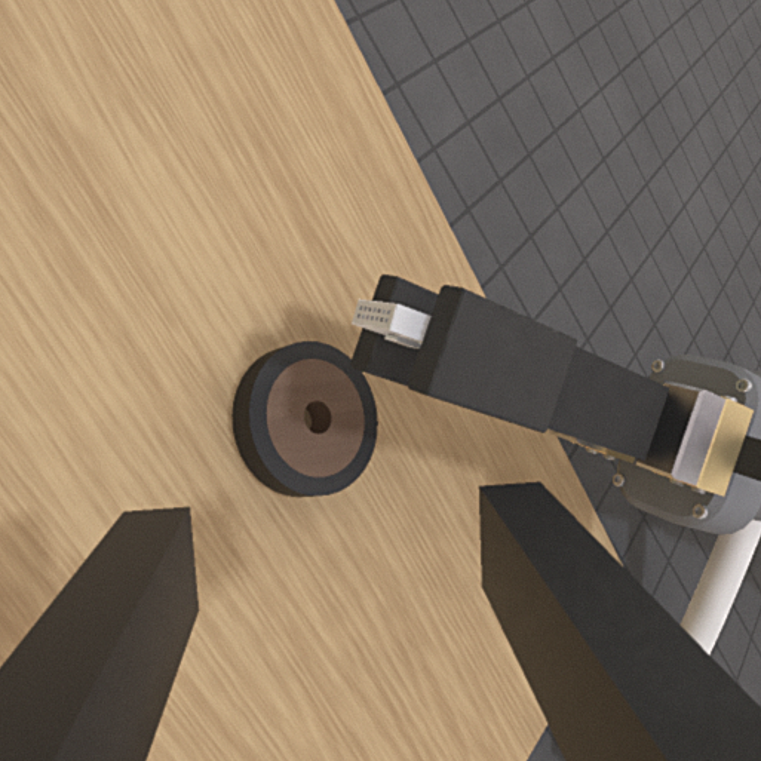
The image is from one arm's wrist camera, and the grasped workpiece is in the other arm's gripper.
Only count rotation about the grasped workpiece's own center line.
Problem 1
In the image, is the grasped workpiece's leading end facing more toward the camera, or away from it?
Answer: toward
